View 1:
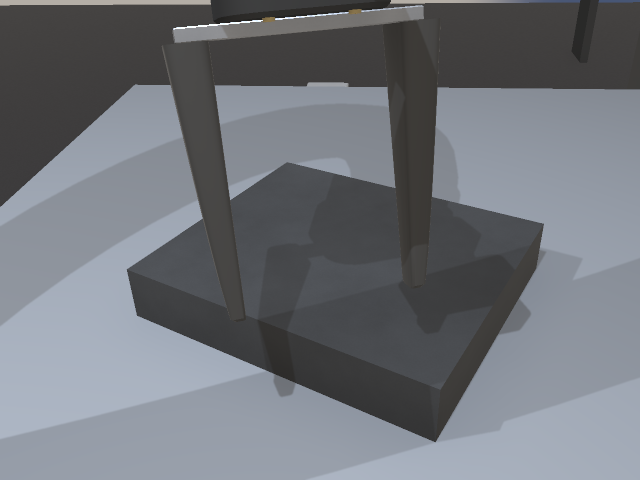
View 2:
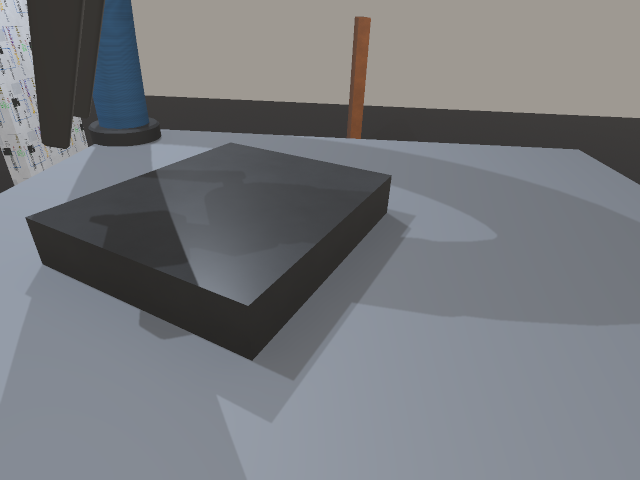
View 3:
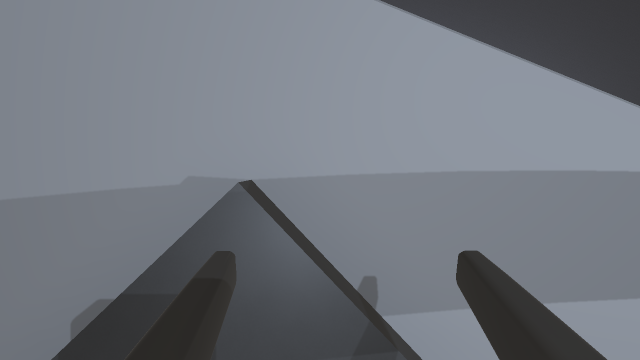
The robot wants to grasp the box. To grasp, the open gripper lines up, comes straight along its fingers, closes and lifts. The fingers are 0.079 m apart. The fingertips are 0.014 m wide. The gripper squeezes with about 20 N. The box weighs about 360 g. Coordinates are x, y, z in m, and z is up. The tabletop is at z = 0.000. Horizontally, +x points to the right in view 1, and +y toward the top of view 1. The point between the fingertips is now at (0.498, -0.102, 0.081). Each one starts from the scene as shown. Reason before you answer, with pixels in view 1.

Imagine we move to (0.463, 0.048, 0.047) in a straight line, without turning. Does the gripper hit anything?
Path of the gripper's tip: (328, 299) to (276, 209)
Height above the table: 0.081 m to 0.047 m
Nothing is in the way.
Answer: No.

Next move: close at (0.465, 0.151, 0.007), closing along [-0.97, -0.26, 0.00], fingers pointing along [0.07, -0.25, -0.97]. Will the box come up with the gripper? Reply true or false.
Open fingertips: (243, 200) and (332, 186)
Their height above the table: 0.007 m
Way in: clear.
The fingers overlap it by 0.014 m from their tips.
They only catch its edge, so the first finger pushes it aside.
Answer: false

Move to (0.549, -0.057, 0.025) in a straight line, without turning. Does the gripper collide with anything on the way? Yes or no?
Path of the gripper's tip: (328, 299) to (418, 328)
Height above the table: 0.081 m to 0.025 m
After 0.068 m, a finger hits the box at (321, 333).
Answer: Yes
